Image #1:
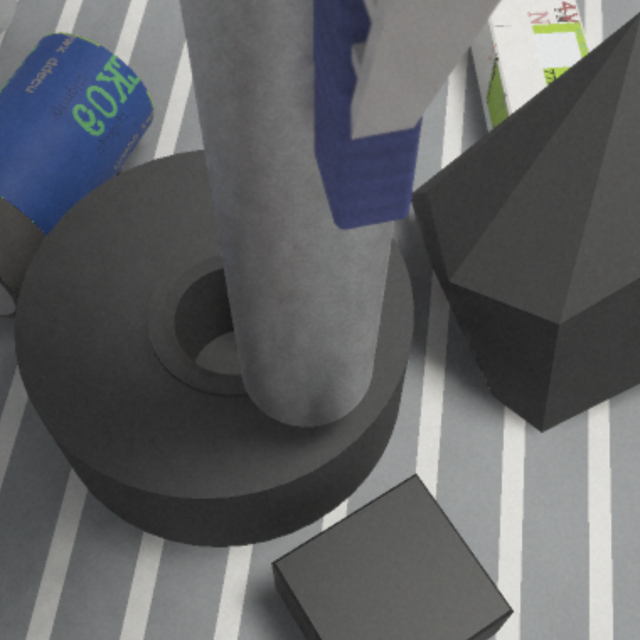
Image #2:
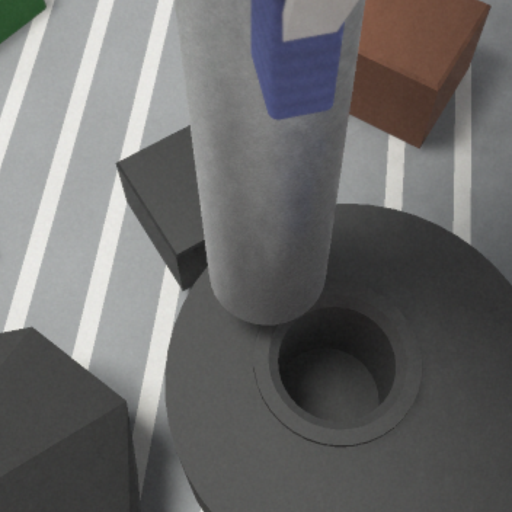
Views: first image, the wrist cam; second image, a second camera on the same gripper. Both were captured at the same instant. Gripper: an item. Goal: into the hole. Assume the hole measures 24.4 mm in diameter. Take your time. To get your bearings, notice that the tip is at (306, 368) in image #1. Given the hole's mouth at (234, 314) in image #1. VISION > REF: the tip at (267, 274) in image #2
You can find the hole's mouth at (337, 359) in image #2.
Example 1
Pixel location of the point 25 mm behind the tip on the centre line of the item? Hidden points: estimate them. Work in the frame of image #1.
(306, 307)
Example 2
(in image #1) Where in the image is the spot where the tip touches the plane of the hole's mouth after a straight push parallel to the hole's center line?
(307, 386)
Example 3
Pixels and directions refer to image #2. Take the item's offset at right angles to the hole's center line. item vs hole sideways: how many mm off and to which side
17 mm, left
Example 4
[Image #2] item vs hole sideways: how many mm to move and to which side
17 mm, right
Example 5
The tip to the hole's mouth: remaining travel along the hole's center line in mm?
8 mm
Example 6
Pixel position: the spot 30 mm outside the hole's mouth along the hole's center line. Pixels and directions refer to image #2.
(352, 306)
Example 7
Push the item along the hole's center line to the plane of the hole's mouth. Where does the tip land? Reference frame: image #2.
(267, 288)
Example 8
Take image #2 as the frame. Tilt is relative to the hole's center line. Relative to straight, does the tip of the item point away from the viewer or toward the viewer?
toward
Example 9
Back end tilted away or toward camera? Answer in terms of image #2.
away
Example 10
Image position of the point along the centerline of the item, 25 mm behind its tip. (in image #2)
(268, 214)
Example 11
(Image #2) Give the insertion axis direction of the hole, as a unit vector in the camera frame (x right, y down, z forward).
[0.00, 0.49, 0.87]
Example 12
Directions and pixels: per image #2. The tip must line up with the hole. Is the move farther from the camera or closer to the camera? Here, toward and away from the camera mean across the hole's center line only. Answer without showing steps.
closer
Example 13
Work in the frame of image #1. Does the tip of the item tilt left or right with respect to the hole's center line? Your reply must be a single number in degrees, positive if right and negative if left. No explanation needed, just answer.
-0.2
